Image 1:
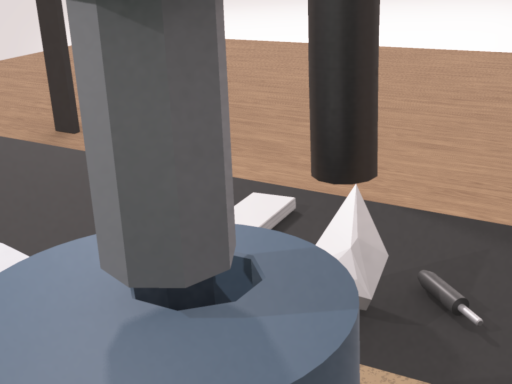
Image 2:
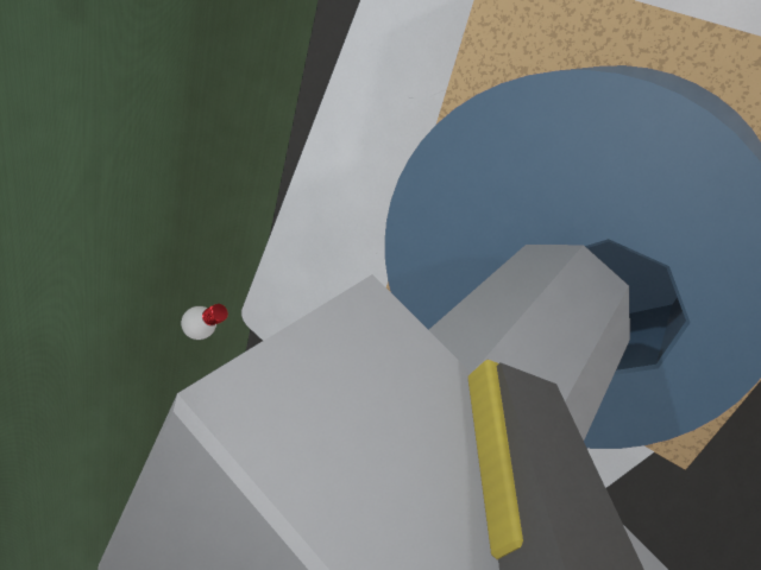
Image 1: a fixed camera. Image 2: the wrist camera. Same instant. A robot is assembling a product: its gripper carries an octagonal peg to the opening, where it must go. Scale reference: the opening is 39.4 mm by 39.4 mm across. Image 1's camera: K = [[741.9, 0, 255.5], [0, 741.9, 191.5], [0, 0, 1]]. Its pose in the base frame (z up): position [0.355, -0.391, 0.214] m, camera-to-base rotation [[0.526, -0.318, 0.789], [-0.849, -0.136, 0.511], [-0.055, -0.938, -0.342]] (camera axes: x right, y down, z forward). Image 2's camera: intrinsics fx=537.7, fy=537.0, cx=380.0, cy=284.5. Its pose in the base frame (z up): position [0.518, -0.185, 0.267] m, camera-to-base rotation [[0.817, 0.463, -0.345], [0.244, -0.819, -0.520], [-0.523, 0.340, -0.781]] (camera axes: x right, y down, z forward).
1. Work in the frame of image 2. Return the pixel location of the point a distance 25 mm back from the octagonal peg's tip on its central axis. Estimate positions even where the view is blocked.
(528, 346)

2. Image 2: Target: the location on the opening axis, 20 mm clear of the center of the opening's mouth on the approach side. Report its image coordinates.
(589, 339)

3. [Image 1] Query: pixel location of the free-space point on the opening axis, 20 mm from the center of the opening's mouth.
(190, 217)

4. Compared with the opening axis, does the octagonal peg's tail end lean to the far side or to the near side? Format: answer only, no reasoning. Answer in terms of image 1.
near side

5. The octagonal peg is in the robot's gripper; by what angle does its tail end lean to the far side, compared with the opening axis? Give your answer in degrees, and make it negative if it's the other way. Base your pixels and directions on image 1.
-2

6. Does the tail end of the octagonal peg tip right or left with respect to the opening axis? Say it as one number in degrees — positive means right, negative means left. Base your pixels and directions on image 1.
1

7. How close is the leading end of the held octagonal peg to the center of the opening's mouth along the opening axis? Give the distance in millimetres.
11.7 mm

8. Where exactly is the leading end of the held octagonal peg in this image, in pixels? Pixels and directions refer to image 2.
(557, 307)

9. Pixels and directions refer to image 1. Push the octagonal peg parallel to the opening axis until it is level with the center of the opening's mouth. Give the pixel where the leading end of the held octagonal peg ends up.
(173, 291)

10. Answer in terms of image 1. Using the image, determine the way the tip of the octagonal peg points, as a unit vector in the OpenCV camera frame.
[0.04, 0.93, 0.37]

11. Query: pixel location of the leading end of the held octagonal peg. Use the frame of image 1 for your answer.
(170, 256)

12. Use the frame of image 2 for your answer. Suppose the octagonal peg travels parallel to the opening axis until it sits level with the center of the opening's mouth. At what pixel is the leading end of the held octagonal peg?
(567, 293)

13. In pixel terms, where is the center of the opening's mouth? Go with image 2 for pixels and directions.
(604, 311)

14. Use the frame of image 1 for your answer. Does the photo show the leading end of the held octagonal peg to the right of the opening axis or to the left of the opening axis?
left

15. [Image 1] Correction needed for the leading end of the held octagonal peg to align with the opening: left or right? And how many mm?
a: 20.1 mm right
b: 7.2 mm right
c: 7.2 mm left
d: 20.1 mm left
b

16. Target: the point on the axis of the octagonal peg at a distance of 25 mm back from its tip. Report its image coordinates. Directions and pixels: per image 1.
(162, 178)

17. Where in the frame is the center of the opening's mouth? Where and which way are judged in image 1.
(195, 275)

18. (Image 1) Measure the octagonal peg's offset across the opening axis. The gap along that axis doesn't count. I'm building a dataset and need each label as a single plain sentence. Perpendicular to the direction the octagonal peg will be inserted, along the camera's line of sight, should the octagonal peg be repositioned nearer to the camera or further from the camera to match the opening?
It should be repositioned further from the camera.

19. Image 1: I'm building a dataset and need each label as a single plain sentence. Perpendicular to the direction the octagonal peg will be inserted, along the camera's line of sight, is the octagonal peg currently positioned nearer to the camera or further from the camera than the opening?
It is positioned nearer to the camera.

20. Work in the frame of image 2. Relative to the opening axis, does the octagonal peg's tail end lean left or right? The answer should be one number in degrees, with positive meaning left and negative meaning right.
1
